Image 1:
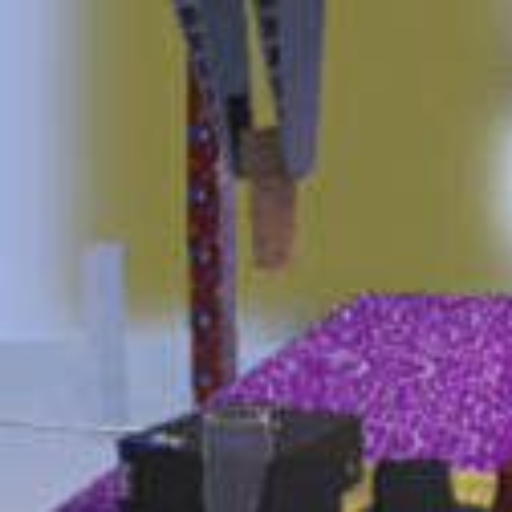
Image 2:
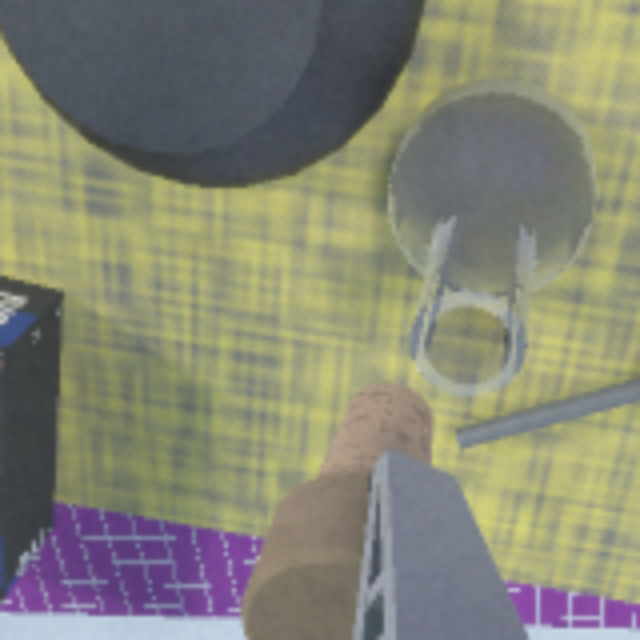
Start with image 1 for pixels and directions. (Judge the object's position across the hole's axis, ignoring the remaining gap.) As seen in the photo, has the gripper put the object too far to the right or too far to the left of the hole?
It has put it too far to the right.
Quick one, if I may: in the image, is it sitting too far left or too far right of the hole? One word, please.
right
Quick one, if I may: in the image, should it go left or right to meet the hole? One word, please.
left
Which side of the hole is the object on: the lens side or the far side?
the far side
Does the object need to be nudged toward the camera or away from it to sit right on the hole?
Toward it
